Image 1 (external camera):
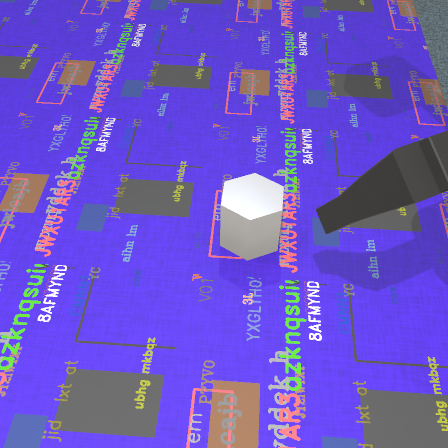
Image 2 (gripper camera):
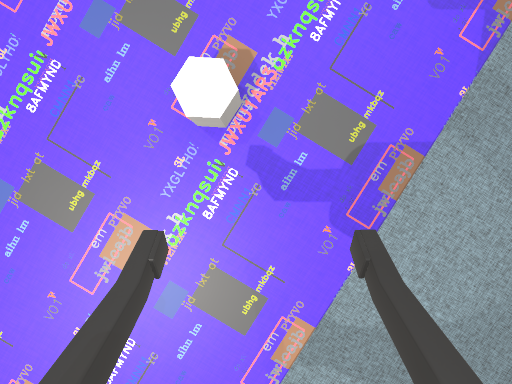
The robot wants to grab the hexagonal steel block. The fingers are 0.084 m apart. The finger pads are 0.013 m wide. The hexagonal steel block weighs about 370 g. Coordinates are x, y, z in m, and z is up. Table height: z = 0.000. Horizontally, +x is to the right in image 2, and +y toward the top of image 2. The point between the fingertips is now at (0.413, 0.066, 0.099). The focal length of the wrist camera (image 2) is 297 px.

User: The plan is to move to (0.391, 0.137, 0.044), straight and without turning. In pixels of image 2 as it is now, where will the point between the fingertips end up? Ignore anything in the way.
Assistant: (224, 109)

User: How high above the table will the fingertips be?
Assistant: 0.044 m

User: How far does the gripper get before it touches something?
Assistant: All the way
